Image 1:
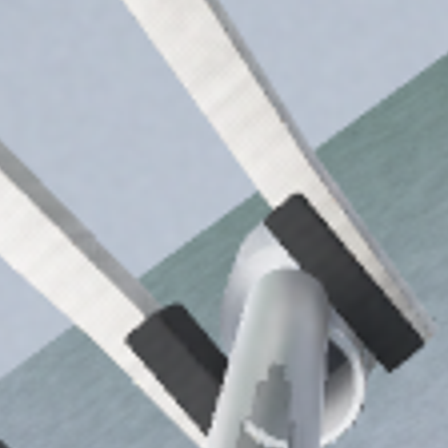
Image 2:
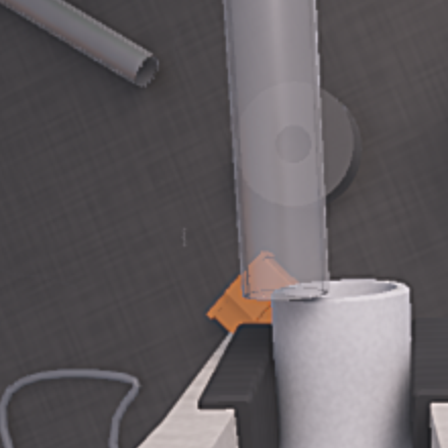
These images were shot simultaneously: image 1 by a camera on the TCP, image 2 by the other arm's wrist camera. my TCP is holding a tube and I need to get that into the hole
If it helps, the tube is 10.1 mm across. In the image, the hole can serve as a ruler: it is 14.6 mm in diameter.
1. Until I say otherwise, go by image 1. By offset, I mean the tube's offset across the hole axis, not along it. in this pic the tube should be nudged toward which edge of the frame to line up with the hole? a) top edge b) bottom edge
b
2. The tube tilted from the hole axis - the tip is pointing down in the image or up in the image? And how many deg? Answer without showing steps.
0°
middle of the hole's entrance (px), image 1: (296, 386)
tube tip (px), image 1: (287, 309)
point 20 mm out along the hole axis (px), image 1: (290, 432)
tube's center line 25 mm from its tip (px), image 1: (279, 359)
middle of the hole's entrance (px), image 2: (340, 288)
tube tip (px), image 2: (286, 293)
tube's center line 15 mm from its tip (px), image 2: (278, 163)
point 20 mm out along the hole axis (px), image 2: (333, 126)
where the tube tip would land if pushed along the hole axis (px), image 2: (286, 299)
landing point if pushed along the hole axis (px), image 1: (288, 307)
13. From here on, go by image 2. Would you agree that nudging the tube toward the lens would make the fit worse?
Yes
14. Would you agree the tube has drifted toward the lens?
Yes
